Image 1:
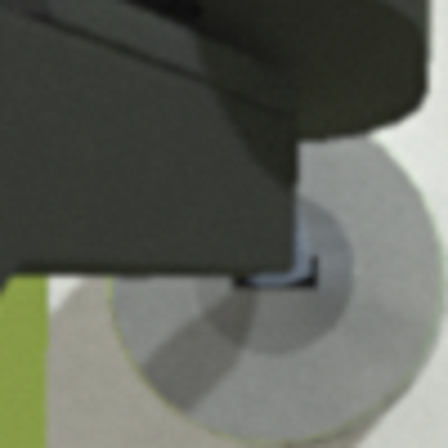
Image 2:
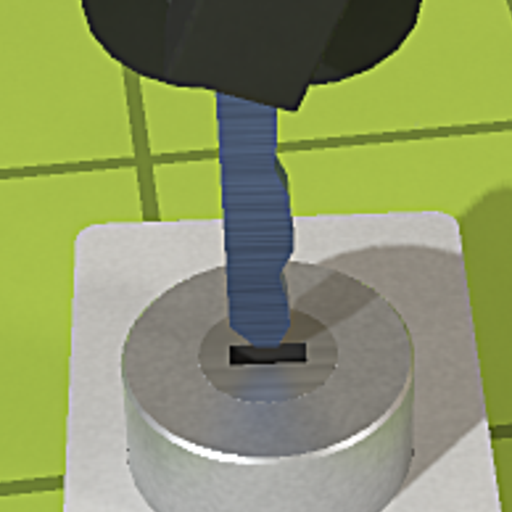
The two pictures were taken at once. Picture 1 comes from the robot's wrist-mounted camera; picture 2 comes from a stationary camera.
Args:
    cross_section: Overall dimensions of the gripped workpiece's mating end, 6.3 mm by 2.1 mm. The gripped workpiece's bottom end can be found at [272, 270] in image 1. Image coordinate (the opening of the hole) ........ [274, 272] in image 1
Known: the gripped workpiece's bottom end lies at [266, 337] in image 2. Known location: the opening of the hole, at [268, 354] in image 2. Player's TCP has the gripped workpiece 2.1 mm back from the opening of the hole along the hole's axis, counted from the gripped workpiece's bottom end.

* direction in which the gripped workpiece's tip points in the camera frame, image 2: [-0.02, 0.66, 0.76]
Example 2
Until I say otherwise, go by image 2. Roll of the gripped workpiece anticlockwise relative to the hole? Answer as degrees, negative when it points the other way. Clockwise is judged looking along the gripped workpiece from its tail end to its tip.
-1
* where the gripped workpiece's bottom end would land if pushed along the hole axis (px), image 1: [275, 272]
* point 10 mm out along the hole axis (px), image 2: [265, 269]
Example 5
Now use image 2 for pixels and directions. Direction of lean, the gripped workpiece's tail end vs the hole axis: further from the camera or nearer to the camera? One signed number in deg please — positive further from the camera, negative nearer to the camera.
-10
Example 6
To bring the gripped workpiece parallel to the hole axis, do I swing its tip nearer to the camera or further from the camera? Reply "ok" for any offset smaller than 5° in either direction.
nearer
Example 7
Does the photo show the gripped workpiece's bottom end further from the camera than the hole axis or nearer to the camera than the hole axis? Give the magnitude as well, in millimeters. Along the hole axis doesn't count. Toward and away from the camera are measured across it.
0.0 mm
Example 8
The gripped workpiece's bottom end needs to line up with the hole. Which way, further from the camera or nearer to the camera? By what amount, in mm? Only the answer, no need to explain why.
0.0 mm
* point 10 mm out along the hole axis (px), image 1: [258, 259]
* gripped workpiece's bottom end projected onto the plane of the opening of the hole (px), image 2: [267, 354]
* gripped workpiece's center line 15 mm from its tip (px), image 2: [262, 228]
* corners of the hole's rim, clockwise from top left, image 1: [230, 256], [318, 256], [318, 289], [229, 289]
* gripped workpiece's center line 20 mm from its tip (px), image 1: [242, 189]
